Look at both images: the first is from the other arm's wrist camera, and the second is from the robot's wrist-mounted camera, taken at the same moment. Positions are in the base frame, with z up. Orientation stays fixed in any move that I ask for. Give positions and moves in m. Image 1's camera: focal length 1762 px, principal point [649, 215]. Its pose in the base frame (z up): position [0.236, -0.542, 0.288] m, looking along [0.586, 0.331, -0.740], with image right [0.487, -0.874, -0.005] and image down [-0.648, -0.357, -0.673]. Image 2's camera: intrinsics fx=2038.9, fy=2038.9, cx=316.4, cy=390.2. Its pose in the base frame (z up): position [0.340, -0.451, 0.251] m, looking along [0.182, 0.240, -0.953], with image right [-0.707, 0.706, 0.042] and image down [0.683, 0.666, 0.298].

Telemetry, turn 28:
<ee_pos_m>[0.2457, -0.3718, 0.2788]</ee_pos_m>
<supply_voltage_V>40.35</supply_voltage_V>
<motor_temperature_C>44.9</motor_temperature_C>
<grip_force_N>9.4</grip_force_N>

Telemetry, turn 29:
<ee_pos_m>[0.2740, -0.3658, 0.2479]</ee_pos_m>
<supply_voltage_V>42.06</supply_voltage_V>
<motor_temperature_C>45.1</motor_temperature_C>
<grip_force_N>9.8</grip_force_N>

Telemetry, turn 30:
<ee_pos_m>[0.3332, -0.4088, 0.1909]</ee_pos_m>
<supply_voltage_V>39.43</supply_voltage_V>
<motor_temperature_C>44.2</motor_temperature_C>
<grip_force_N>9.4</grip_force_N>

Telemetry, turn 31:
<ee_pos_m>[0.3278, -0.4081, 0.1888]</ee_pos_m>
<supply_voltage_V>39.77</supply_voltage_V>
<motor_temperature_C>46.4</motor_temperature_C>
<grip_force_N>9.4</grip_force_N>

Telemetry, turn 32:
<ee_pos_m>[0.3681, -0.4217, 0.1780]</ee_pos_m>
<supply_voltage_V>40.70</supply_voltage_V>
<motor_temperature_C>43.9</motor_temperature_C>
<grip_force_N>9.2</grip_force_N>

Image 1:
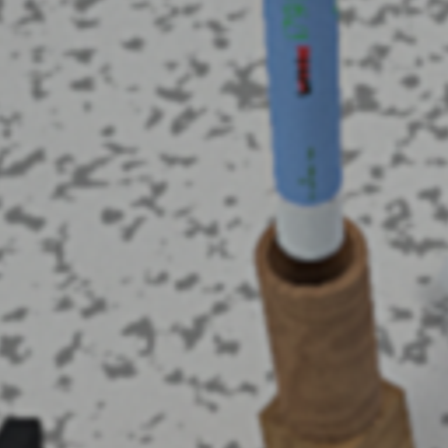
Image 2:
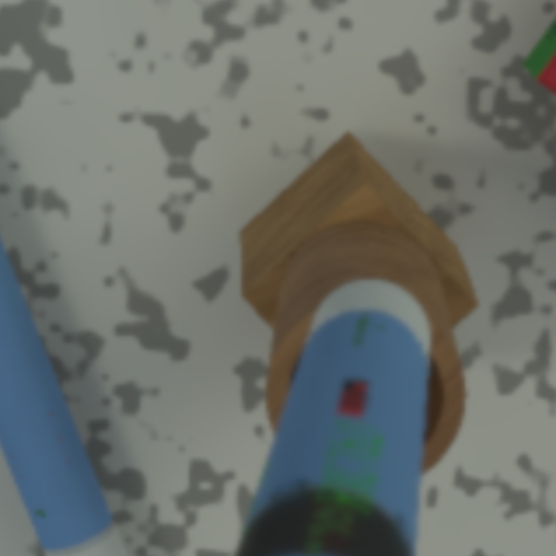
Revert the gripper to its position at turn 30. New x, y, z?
[0.3332, -0.4088, 0.1909]
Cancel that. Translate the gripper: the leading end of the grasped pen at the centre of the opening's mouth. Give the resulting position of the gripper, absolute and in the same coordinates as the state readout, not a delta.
[0.3746, -0.4144, 0.1640]
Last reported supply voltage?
40.70 V
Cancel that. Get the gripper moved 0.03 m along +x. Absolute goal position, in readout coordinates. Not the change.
[0.3981, -0.4217, 0.1780]
